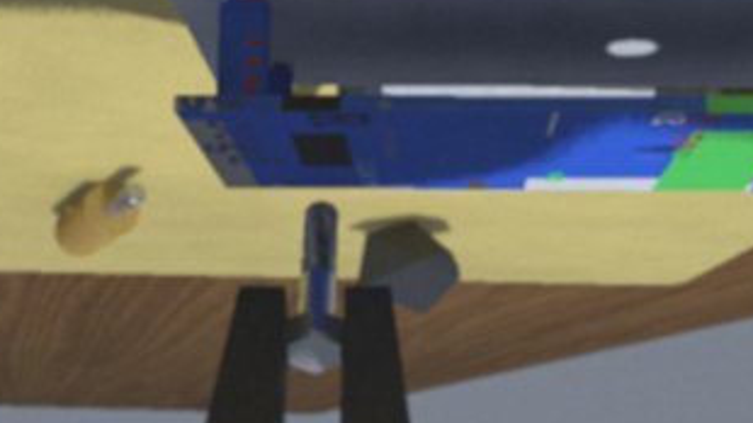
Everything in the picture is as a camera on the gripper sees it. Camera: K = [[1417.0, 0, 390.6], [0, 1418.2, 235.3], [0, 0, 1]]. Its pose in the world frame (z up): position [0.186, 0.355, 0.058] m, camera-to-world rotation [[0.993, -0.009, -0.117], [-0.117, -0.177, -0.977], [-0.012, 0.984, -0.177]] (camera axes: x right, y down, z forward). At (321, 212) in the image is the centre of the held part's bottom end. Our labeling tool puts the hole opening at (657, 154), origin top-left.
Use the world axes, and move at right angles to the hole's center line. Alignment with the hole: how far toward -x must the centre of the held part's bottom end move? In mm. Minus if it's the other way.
-37.3

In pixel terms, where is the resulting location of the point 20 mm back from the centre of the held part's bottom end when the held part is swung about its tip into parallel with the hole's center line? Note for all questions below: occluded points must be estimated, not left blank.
(318, 385)

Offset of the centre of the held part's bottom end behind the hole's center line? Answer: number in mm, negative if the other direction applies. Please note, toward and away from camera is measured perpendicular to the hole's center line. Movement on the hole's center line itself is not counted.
+18.6

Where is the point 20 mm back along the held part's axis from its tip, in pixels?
(314, 344)

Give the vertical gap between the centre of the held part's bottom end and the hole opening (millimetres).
2.4 mm

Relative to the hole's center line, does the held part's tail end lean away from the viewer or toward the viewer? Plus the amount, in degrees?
Toward, 34.6°

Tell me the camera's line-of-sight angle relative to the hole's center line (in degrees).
76.6°

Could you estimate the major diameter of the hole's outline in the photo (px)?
52 px

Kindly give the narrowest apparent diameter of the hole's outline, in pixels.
12 px

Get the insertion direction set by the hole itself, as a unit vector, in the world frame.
[0.00, 0.00, -1.00]

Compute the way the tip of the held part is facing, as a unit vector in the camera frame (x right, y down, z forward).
[0.00, -0.71, 0.71]

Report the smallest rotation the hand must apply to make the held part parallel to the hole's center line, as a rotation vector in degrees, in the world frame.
[34, -5, 0]

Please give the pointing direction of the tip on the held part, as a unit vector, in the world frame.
[-0.07, -0.56, -0.82]

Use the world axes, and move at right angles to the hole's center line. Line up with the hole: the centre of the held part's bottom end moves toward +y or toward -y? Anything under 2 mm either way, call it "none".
+y

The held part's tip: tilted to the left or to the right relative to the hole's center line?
Left

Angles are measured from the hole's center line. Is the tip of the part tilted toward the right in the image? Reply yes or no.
no

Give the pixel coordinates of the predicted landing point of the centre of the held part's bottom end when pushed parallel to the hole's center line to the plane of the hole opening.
(322, 192)
